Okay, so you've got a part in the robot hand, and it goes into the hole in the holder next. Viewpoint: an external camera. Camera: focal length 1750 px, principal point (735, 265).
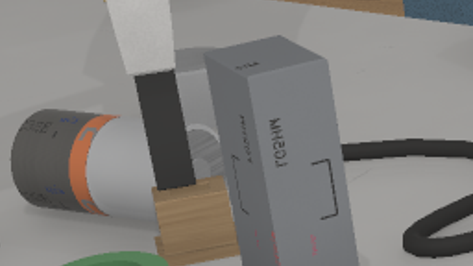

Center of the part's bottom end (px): (176, 185)
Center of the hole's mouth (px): (188, 188)
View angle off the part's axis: 70°
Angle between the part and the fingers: 0°
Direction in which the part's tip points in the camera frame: [0.06, 0.91, 0.41]
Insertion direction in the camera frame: [0.05, 0.91, 0.41]
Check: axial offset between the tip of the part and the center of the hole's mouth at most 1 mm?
Yes
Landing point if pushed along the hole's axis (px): (176, 186)
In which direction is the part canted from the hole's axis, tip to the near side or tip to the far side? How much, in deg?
0°
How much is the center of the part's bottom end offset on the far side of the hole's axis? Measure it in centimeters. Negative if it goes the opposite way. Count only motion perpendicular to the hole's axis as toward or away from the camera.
0.41
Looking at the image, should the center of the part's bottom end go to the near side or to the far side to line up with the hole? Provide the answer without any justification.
Near side
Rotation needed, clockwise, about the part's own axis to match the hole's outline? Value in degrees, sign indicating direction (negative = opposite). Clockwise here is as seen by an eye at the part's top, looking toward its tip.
-1
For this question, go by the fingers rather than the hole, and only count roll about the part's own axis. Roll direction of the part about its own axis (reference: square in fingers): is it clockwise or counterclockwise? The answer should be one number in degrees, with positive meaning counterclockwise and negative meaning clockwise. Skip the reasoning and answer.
-1
